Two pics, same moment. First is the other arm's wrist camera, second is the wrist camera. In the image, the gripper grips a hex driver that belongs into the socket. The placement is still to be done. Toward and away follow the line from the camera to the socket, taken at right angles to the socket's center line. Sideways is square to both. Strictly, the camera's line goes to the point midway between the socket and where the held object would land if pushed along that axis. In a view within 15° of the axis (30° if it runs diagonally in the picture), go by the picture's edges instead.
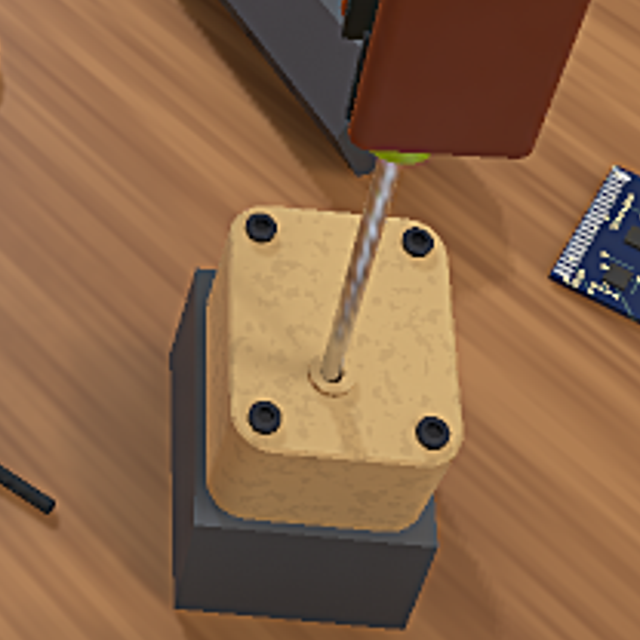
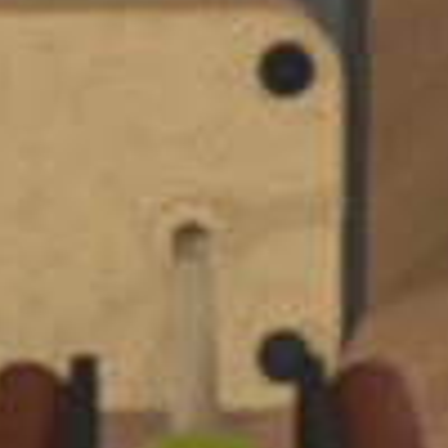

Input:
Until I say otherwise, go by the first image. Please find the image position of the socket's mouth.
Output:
[332, 372]
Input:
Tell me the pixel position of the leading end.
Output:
[330, 371]
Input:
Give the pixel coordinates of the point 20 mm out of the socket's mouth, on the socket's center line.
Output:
[357, 315]
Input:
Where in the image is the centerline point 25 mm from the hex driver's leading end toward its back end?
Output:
[351, 296]
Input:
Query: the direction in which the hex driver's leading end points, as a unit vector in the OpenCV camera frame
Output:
[0.01, 0.64, 0.77]
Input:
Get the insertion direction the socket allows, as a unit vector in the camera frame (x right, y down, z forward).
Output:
[-0.06, 0.62, 0.78]
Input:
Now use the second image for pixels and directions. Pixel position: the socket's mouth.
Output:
[190, 241]
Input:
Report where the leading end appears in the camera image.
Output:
[197, 251]
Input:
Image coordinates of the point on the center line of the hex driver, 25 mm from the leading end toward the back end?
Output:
[197, 322]
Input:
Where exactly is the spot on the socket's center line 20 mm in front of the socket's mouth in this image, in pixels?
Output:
[192, 281]
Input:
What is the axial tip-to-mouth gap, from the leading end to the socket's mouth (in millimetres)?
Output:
1
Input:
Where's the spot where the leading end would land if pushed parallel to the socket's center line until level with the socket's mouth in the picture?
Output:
[196, 248]
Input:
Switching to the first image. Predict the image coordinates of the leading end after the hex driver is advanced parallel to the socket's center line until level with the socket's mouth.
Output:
[328, 375]
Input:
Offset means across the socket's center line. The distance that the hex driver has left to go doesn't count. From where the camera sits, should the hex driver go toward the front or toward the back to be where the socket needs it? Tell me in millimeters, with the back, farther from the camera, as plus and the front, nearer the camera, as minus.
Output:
+1 mm
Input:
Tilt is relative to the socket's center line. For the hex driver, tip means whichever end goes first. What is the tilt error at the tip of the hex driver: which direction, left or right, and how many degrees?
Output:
Right, 4°
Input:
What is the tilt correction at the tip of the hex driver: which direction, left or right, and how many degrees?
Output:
Left, 4°
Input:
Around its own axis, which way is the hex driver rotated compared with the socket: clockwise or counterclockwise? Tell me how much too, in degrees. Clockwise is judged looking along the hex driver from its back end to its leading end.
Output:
Hard to tell from this view: probably between 15° clockwise and 14° counterclockwise. A closer look or another angle would help.
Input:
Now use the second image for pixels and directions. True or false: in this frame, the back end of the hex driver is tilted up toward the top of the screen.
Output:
False
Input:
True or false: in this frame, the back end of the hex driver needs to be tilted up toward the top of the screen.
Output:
True
